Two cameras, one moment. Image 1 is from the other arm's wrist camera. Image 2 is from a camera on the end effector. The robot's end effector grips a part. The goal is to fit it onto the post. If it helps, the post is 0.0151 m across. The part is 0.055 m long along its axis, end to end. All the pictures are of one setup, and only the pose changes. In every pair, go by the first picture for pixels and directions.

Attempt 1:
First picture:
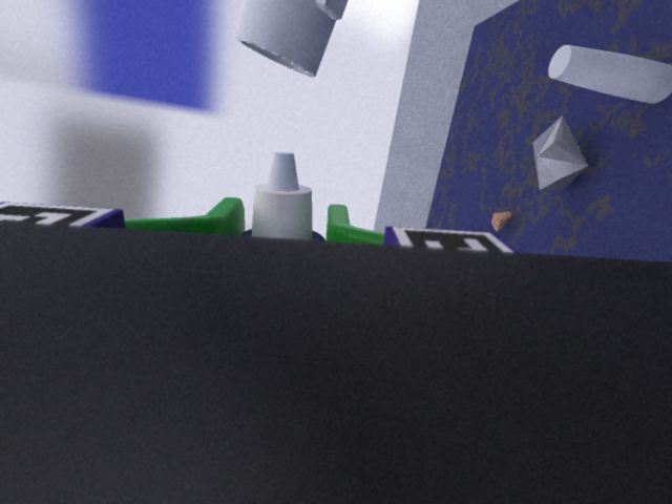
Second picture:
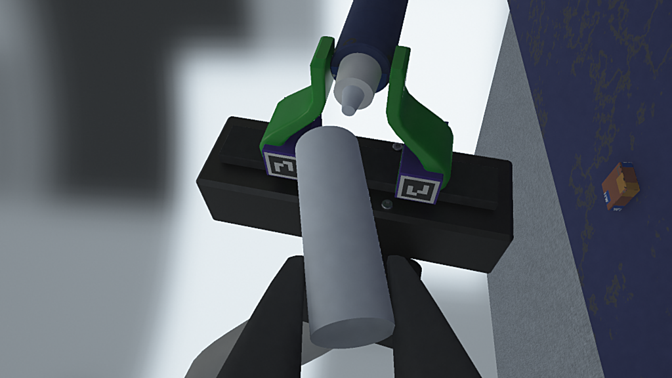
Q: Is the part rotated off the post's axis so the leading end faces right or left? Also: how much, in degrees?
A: Left, 19°
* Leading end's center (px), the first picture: (276, 59)
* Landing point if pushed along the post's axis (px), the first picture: (275, 150)
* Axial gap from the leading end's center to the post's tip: 0.019 m

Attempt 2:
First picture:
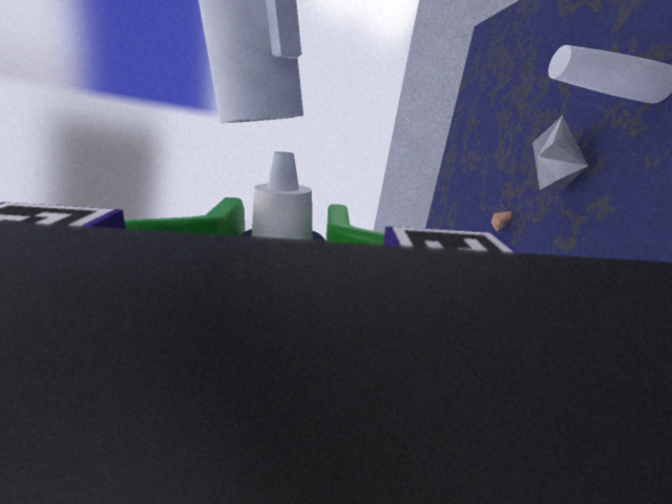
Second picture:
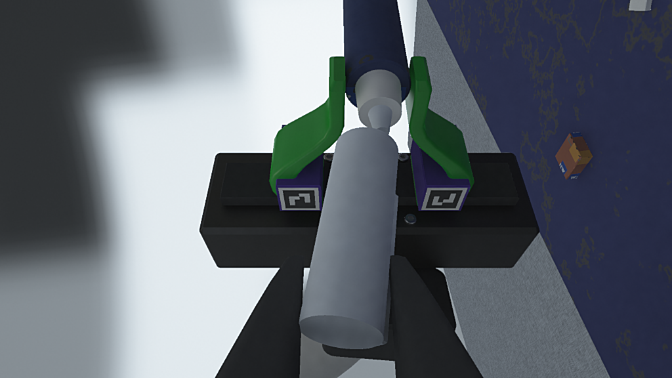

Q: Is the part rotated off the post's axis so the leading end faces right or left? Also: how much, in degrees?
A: Right, 8°
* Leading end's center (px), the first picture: (262, 119)
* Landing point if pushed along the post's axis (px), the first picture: (262, 151)
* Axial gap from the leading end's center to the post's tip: 0.007 m

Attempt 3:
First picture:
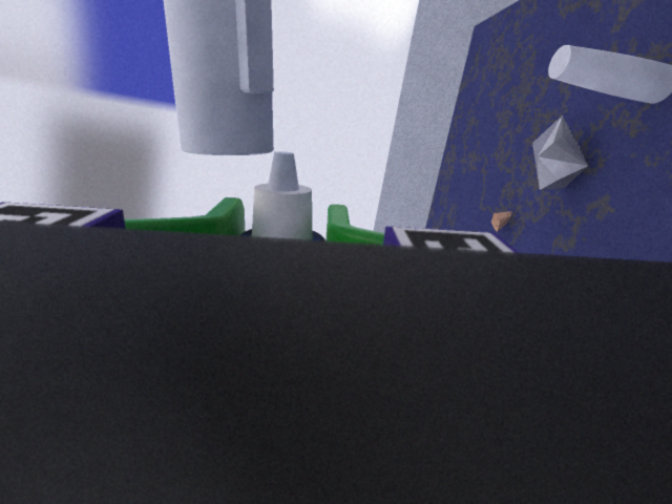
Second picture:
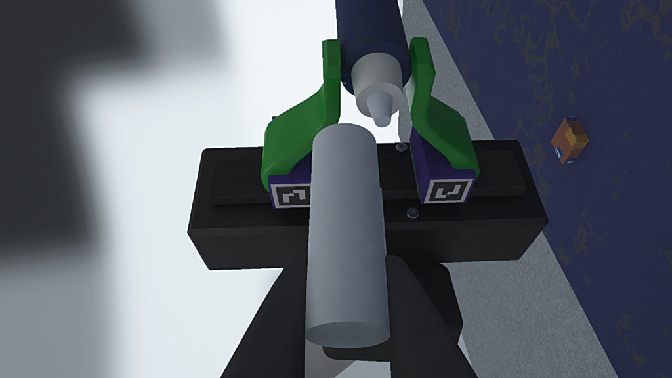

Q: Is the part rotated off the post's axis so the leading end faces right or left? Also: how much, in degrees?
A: Right, 2°
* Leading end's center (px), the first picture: (228, 150)
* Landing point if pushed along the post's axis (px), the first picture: (229, 152)
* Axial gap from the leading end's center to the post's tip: 0.000 m

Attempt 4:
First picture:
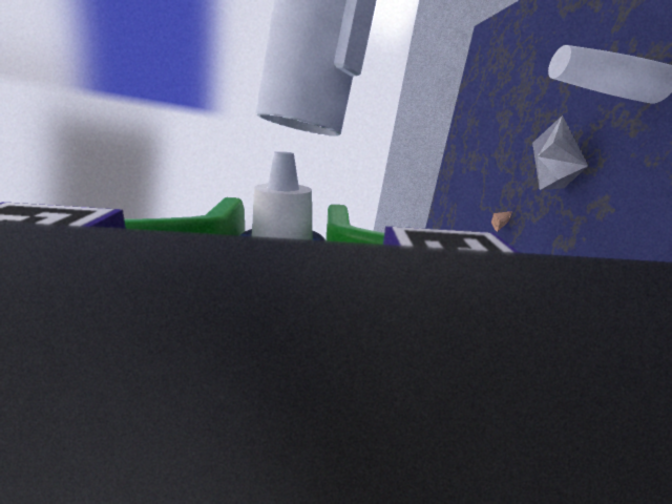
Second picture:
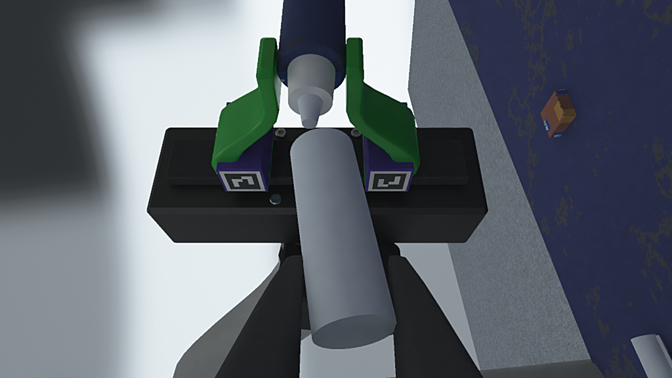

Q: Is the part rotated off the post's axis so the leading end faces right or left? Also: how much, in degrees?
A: Left, 9°
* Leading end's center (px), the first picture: (298, 125)
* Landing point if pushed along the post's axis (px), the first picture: (297, 155)
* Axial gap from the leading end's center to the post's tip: 0.006 m
